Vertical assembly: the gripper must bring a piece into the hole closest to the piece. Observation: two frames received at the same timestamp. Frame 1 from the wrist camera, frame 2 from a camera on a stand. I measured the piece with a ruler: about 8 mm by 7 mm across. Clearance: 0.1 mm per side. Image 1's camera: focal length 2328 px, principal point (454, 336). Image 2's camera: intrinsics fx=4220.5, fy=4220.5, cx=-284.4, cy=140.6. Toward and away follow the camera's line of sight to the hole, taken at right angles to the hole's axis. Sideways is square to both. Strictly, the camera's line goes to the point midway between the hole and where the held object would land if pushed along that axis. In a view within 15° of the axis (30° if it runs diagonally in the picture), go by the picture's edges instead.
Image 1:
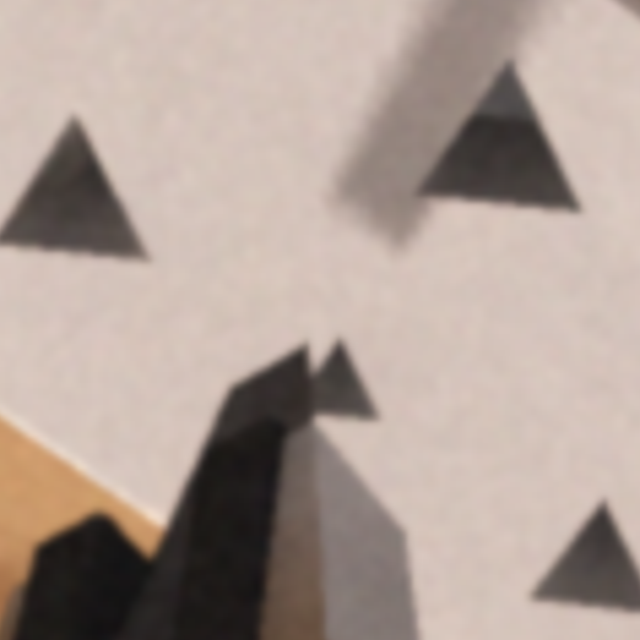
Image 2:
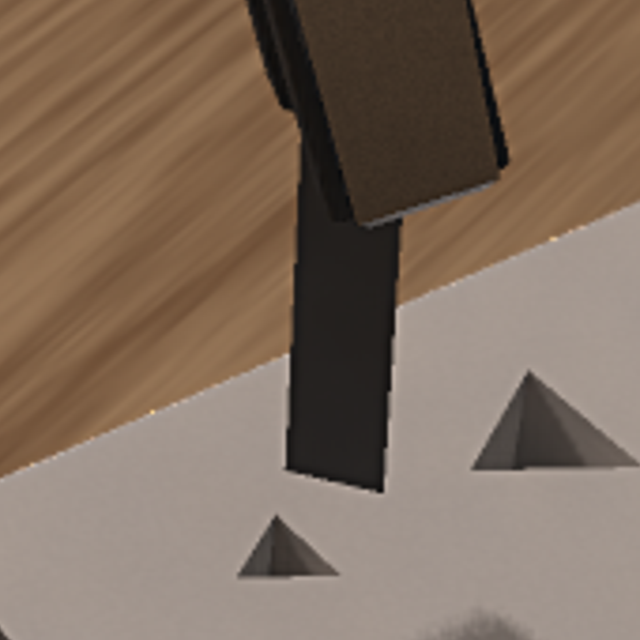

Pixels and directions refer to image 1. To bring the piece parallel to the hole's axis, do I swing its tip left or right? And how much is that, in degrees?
4 degrees right

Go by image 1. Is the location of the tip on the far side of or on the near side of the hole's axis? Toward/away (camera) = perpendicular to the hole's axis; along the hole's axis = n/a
near side

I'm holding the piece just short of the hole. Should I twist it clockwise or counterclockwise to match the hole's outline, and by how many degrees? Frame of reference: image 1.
Counterclockwise, 24 degrees.
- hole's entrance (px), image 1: (336, 390)
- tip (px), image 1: (284, 386)
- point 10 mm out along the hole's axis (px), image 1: (315, 428)
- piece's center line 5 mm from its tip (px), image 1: (275, 408)
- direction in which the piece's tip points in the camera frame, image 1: [0.07, -0.33, 0.94]
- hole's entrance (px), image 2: (284, 555)
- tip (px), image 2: (342, 462)
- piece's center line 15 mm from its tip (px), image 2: (350, 323)
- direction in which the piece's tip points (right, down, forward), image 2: [0.05, 0.77, 0.64]
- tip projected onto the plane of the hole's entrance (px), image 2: (331, 544)
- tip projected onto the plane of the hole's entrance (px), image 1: (304, 354)
